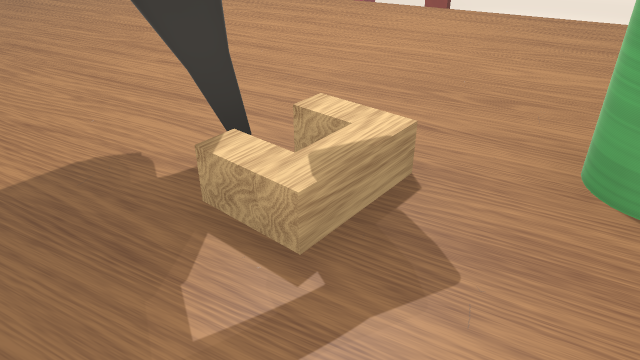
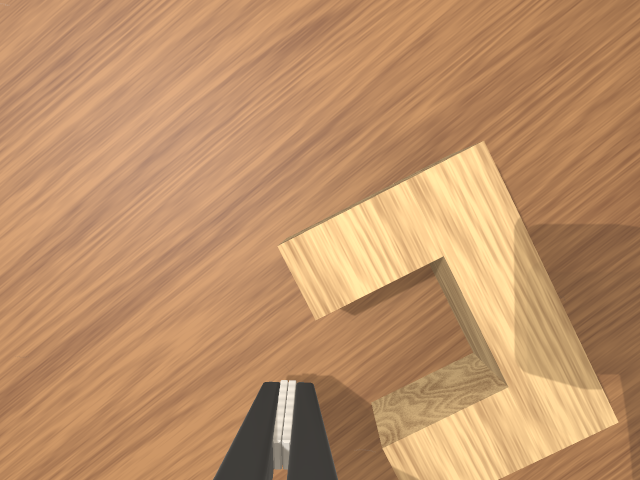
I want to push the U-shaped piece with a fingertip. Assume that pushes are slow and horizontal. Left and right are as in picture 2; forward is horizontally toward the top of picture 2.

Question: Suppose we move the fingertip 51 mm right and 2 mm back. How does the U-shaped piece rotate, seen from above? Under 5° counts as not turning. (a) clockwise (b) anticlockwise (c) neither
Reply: b
